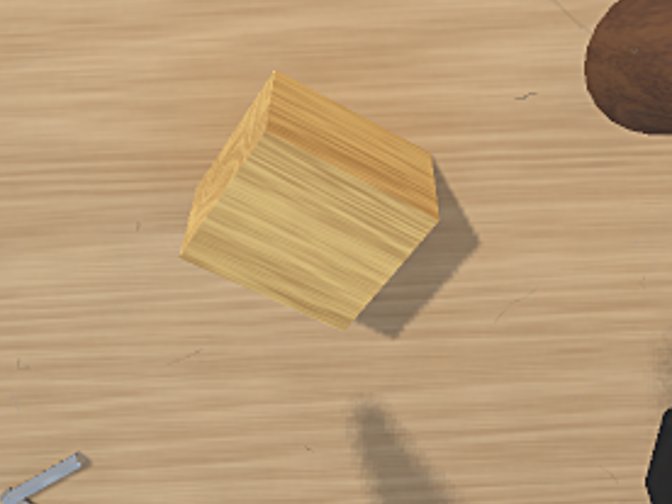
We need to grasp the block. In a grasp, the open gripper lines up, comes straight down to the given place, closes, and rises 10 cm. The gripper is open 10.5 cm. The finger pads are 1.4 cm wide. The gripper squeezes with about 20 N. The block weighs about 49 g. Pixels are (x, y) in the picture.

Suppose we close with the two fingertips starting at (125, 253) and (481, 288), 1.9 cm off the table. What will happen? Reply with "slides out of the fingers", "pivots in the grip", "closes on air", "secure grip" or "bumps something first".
slides out of the fingers
